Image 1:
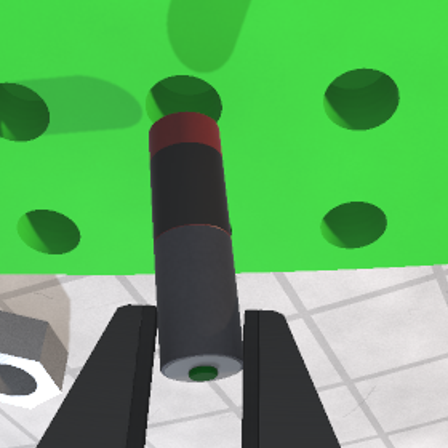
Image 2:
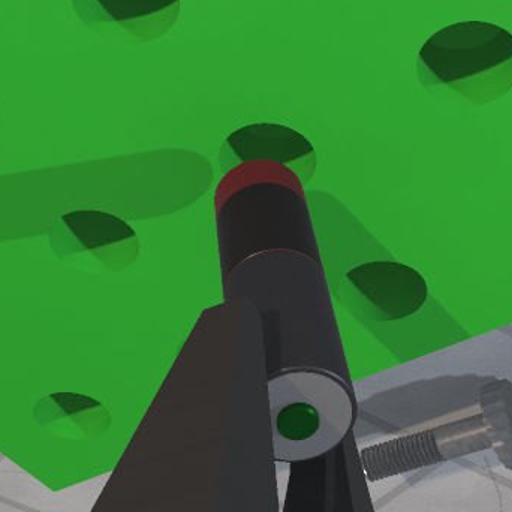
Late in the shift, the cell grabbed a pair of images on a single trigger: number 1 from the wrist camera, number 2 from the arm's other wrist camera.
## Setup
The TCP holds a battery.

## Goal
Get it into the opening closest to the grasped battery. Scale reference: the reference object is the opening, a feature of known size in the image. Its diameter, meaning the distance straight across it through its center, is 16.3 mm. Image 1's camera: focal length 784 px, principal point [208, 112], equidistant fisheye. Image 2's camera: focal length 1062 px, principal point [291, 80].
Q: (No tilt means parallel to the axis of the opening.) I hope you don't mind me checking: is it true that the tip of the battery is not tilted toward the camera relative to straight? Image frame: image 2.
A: Yes
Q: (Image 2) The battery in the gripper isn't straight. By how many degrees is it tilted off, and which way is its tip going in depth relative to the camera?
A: 14°, tip away from the camera
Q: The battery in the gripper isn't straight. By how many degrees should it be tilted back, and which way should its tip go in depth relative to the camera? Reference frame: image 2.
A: 14°, tip toward the camera
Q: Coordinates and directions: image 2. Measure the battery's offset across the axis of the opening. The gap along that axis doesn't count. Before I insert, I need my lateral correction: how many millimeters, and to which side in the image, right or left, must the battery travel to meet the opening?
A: 1 mm, right
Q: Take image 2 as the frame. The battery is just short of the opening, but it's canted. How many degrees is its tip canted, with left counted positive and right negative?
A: +8°
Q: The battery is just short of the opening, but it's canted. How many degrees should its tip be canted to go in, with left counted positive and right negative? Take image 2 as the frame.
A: -8°
